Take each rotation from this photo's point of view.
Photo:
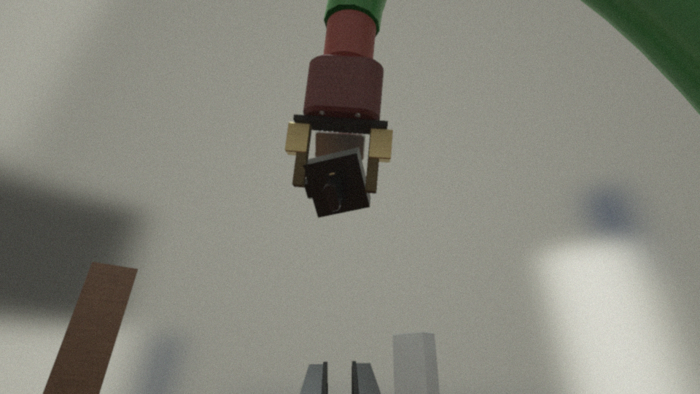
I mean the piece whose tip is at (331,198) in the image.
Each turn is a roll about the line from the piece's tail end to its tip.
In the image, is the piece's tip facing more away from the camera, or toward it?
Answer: Toward
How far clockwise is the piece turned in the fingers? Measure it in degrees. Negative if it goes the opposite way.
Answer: -17.4
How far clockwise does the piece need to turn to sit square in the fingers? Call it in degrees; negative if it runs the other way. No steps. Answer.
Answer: 17.4
